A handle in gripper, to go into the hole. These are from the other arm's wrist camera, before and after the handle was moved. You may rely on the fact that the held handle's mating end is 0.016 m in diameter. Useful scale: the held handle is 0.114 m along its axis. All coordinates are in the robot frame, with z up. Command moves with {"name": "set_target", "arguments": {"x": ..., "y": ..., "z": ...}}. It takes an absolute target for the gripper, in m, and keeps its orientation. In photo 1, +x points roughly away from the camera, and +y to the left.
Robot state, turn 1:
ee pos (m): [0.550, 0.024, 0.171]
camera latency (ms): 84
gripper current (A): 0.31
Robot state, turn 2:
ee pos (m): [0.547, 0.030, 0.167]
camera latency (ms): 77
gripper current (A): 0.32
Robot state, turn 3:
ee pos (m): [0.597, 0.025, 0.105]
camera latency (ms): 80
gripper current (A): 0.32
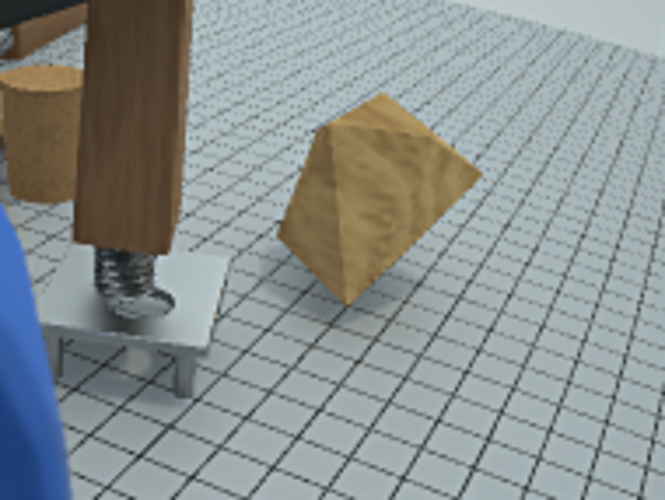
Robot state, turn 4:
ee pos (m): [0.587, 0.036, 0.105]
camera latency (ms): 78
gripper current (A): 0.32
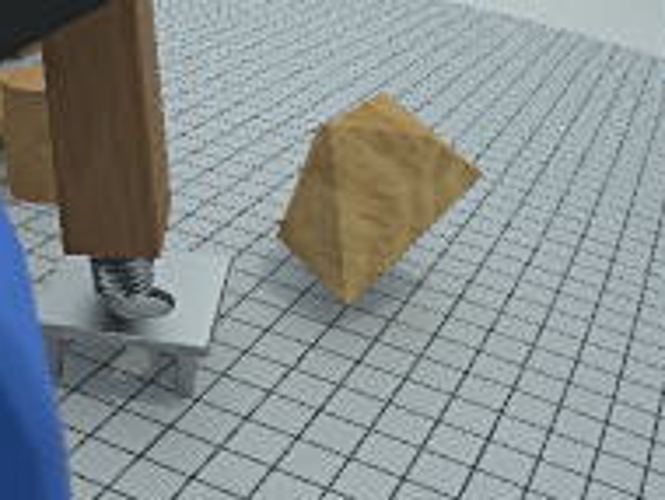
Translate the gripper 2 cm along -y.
{"name": "set_target", "arguments": {"x": 0.587, "y": 0.016, "z": 0.105}}
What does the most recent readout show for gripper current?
0.32 A
